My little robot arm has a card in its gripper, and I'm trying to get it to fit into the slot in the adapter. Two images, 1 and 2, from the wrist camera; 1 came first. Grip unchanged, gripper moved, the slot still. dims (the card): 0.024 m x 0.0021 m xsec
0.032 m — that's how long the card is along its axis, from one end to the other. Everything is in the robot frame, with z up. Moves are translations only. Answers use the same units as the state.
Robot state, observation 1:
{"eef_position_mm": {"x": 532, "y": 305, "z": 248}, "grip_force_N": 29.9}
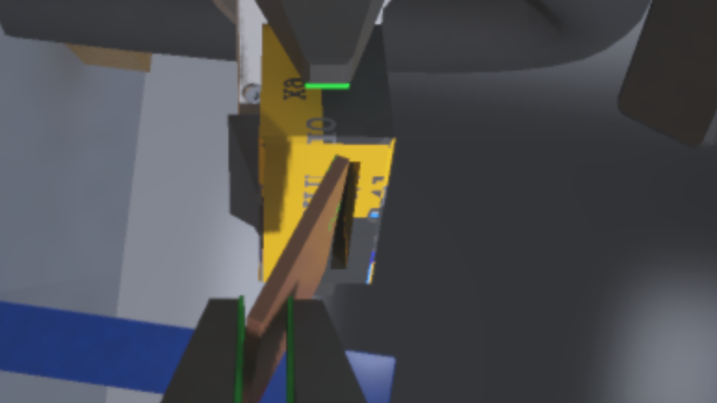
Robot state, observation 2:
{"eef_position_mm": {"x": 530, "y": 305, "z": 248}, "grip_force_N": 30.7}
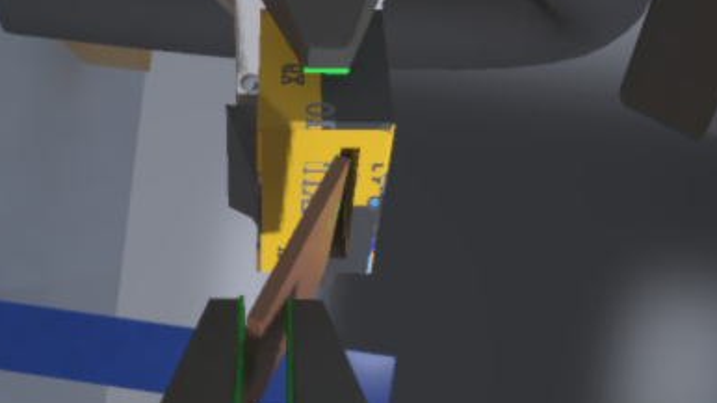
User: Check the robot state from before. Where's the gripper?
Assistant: {"x": 530, "y": 305, "z": 248}

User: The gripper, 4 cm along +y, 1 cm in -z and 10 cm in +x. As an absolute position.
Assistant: {"x": 630, "y": 345, "z": 238}

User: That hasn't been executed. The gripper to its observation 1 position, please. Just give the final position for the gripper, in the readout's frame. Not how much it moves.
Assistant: {"x": 532, "y": 305, "z": 248}
